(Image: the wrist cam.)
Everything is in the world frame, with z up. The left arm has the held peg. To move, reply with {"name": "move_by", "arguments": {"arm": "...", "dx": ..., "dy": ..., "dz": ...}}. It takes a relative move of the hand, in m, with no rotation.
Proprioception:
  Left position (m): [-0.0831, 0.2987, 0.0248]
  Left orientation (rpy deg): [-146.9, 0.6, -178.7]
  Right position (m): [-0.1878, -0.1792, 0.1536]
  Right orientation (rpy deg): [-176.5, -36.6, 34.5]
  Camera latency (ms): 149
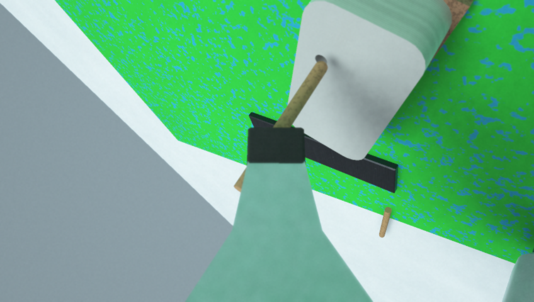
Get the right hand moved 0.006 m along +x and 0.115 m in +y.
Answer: {"name": "move_by", "arguments": {"arm": "right", "dx": 0.0060, "dy": 0.1150, "dz": 0.0000}}
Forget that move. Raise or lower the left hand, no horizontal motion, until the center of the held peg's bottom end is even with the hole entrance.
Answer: {"name": "move_by", "arguments": {"arm": "left", "dx": 0.0000, "dy": 0.0000, "dz": -0.0039}}
